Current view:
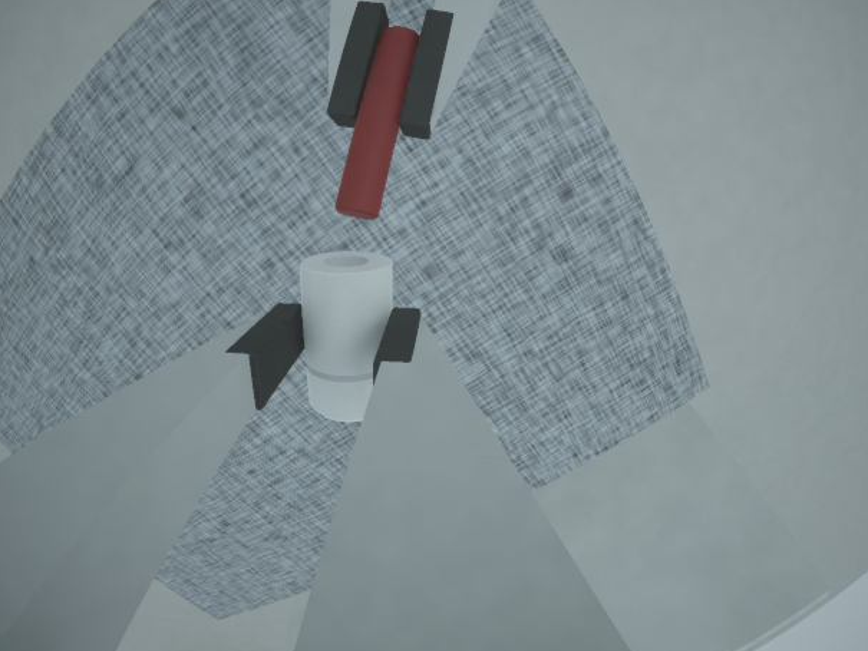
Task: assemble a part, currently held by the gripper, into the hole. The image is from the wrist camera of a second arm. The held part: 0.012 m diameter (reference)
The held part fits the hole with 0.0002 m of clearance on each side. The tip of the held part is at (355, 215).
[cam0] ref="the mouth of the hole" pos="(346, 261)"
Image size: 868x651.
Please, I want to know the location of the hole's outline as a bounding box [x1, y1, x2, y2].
[323, 255, 368, 266]
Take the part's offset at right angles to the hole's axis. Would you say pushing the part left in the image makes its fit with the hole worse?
No
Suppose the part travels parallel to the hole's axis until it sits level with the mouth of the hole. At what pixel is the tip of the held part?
(355, 259)
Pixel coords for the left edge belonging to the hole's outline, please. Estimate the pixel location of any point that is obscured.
(323, 261)
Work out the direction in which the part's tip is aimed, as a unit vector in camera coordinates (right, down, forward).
[-0.20, 0.98, 0.08]
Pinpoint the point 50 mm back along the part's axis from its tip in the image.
(397, 52)
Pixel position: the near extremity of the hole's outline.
(345, 266)
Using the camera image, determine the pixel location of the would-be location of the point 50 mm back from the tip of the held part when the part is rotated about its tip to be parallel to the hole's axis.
(362, 29)
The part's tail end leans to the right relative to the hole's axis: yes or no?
Yes
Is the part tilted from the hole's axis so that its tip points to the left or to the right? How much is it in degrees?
Left, 12°
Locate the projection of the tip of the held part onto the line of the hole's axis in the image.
(345, 215)
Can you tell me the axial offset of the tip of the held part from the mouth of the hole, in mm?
12.3 mm
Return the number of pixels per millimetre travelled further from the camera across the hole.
0.9
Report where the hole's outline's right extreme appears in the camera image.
(368, 260)
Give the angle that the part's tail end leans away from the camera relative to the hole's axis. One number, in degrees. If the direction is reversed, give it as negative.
16
